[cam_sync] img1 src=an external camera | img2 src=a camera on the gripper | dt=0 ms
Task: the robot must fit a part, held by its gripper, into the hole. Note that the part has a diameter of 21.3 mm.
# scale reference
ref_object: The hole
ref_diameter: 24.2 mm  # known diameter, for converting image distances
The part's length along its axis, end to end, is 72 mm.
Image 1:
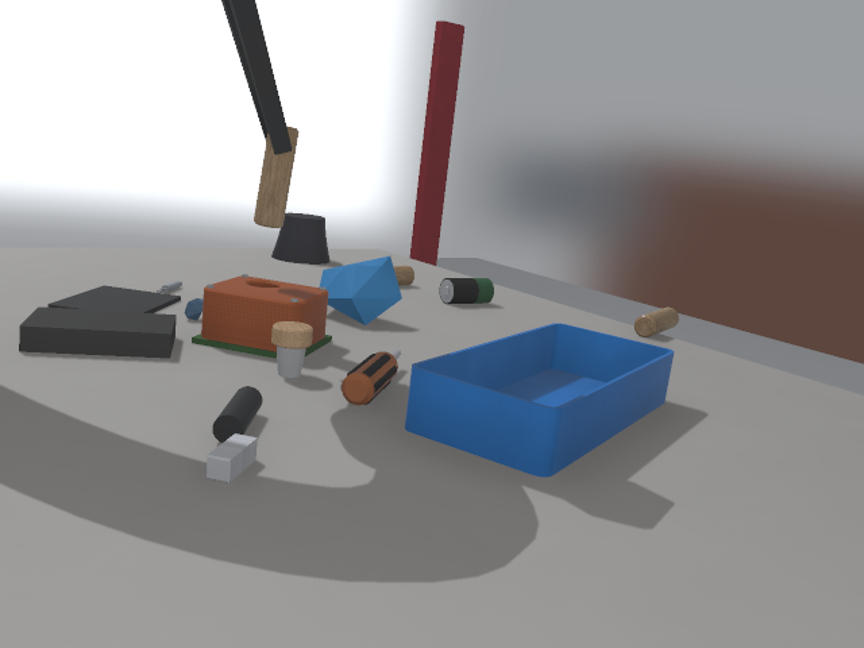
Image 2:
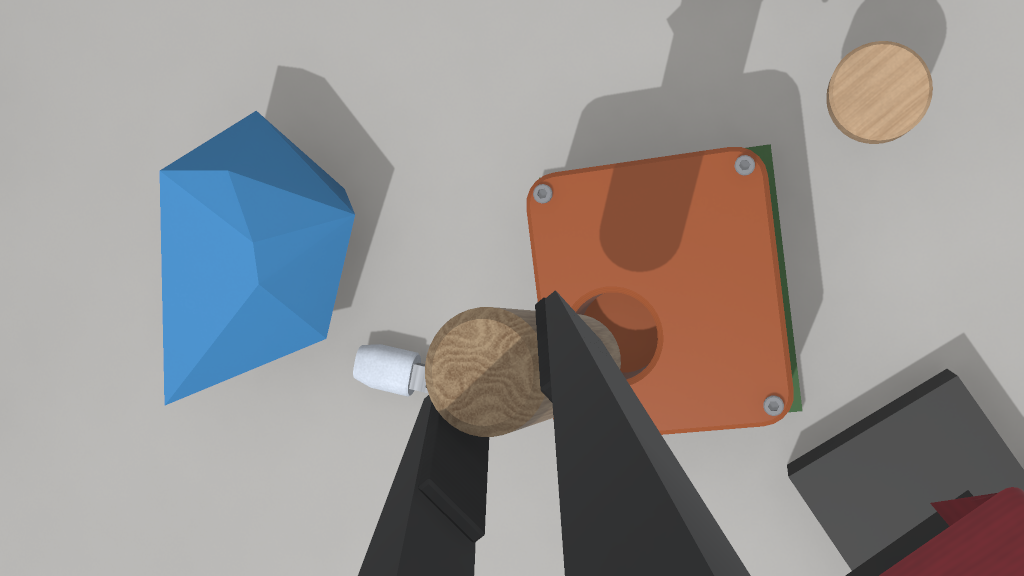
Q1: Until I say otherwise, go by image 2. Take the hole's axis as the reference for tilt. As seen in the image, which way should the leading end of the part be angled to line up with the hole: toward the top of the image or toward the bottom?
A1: top

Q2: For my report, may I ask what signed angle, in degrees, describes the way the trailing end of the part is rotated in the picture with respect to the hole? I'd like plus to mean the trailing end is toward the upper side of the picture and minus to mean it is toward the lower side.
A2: +5°

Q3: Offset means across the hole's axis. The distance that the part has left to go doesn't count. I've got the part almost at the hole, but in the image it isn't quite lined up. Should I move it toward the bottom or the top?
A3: top

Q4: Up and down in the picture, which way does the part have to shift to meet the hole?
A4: Up

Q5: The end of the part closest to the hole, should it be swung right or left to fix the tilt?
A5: It should be swung left.

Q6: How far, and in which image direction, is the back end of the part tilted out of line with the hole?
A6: 2° to the left
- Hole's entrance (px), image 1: (264, 283)
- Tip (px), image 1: (267, 225)
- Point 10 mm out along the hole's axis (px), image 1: (264, 270)
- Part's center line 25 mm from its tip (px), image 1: (273, 191)
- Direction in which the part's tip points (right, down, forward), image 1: [-0.21, 0.96, 0.21]
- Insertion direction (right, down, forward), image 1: [-0.12, 0.97, 0.22]
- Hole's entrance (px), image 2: (612, 337)
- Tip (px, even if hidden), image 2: (576, 360)
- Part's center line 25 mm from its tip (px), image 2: (550, 363)
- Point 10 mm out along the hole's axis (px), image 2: (606, 340)
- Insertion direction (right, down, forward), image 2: [0.23, -0.04, 0.97]
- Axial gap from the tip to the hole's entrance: 42.6 mm
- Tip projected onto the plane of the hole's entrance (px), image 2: (603, 343)
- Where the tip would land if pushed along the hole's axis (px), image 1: (263, 283)
